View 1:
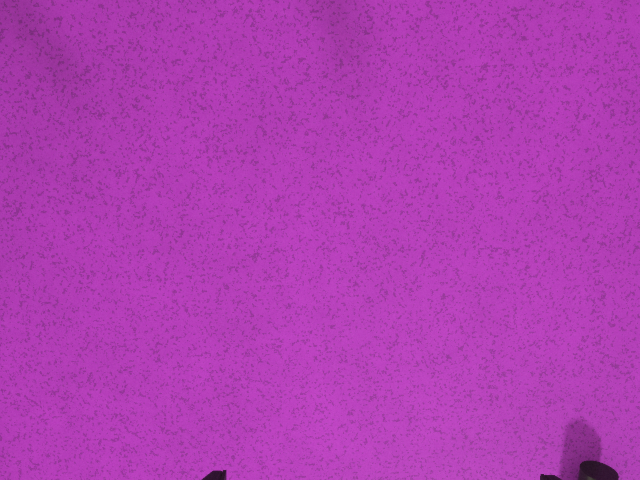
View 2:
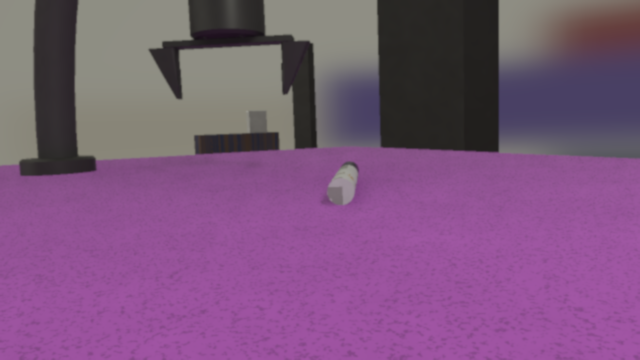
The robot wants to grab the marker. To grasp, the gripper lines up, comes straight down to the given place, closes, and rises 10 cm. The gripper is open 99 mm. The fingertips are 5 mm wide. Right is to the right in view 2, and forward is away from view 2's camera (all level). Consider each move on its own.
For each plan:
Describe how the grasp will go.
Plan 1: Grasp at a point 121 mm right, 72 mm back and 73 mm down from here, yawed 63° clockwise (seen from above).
A finger catches its edge, and pushes it aside.
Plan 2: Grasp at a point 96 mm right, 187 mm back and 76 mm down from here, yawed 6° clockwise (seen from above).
It's held firmly, and lifts cleanly.
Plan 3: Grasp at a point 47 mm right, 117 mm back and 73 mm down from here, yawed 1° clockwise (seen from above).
A finger hits the marker on the way in.
